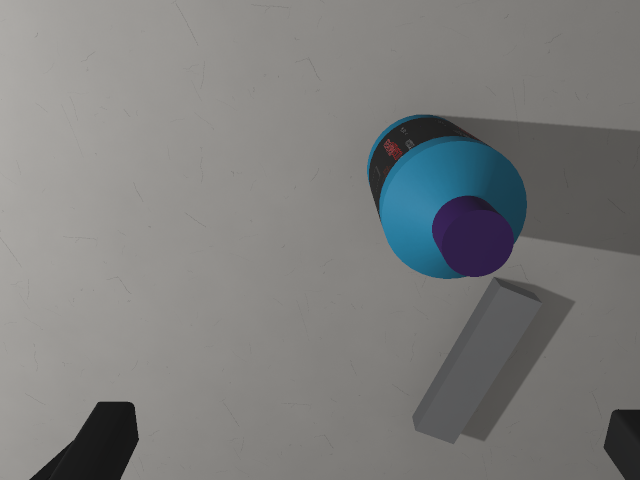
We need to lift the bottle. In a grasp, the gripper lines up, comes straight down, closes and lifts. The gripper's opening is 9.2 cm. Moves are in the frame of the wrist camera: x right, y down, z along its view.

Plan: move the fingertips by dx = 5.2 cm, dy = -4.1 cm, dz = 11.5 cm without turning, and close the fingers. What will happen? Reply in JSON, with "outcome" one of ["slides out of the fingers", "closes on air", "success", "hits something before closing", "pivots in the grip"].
{"outcome": "success"}

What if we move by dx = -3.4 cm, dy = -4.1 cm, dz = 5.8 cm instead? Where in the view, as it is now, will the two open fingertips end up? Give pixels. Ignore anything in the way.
(91, 223) and (392, 227)

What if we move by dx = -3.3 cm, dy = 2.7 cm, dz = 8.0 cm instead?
(121, 421) and (387, 425)

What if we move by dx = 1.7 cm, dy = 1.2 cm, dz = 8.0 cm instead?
(265, 377) and (532, 381)

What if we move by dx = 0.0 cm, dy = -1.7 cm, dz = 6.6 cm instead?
(207, 299) and (496, 303)

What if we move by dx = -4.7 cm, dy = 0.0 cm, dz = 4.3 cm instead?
(21, 369) and (353, 374)

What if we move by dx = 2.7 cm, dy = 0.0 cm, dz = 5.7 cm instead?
(292, 357) and (596, 362)
